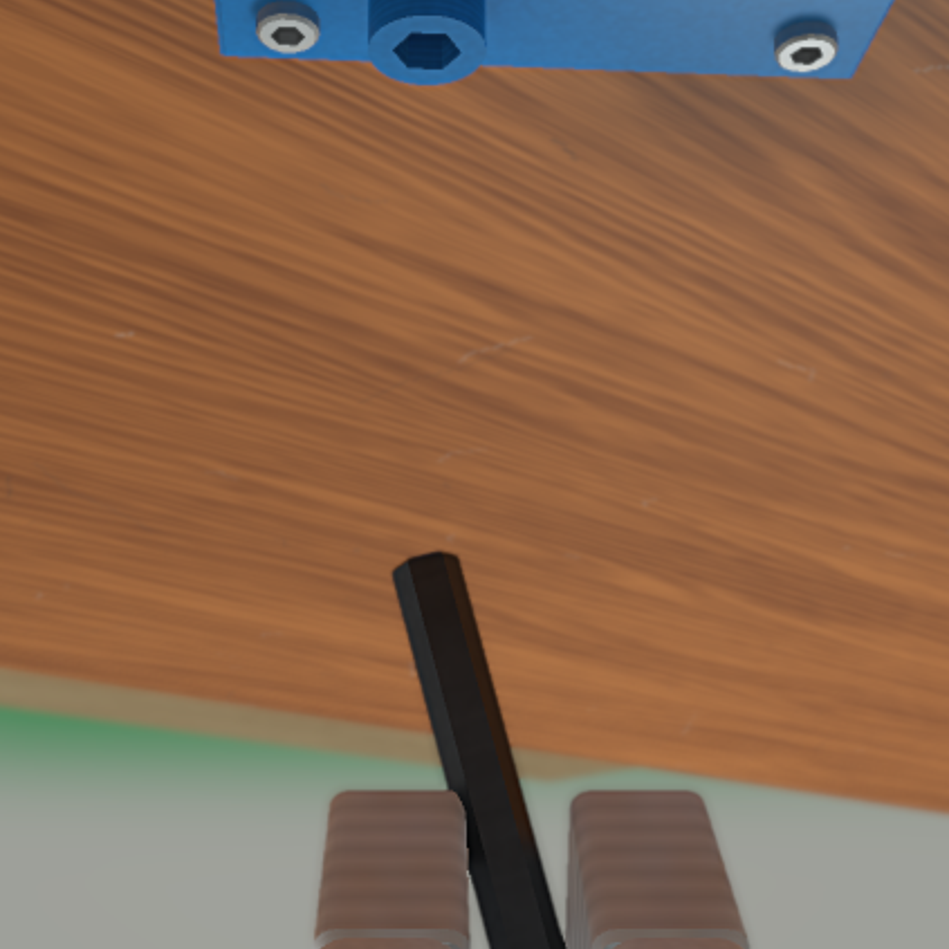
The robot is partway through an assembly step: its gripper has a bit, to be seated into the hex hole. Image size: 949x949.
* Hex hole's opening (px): (427, 51)
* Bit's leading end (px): (423, 560)
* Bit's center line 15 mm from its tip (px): (481, 775)
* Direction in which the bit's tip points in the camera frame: [-0.25, -0.93, 0.28]
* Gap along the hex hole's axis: 36.6 mm
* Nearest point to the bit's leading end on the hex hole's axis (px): (426, 535)
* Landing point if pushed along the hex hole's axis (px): (424, 95)
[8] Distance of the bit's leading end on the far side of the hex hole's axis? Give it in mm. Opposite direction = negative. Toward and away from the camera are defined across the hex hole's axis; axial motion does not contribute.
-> 5.6
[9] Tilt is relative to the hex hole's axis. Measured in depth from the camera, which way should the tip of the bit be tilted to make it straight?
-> Away from the camera
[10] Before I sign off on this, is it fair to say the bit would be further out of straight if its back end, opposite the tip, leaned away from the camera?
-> Yes
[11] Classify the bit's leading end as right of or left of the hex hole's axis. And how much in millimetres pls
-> 0.2 mm left
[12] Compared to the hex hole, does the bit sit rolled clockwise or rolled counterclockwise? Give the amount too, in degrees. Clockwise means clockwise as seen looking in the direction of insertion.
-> 4 degrees counterclockwise
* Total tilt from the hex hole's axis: 15 degrees
